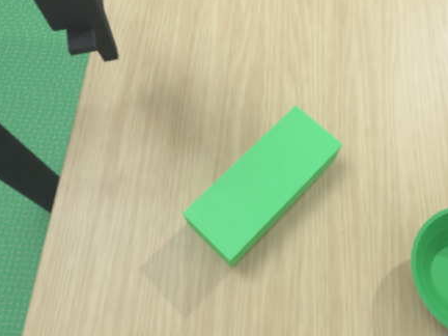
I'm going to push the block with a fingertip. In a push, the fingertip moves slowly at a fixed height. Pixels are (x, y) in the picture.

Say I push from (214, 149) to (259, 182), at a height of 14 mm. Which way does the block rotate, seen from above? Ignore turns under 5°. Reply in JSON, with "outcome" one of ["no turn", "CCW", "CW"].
{"outcome": "no turn"}

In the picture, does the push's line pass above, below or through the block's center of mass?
Through it

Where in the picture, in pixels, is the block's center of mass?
(264, 184)

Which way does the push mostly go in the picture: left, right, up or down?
right
